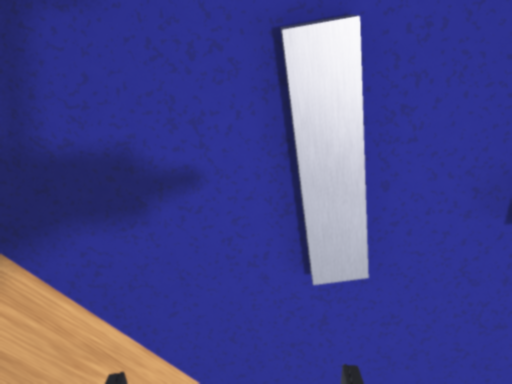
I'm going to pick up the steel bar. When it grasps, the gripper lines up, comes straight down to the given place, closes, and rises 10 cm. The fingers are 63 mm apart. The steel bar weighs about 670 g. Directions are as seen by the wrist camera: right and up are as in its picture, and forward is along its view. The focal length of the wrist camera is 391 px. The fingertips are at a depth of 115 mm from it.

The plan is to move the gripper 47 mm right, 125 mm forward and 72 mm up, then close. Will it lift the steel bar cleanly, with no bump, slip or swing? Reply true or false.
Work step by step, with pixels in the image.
Open fingertips: (270, 165) and (373, 161)
Their height above the table: 6 mm
Way in: clear.
The fingers overlap it by 6 mm from their tips.
Width at the pads: 39 mm
Once gripped, the pads press on it about 5° from head-on.
Weight: about 670 g
Center of mass: (330, 169), 5 mm horizontally from the middle of where it's gripped
The pads can hold that.
Answer: true

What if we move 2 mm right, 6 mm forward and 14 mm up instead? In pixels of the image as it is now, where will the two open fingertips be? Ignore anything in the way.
(139, 326) and (343, 319)

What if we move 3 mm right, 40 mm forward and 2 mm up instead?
(167, 327) and (325, 322)
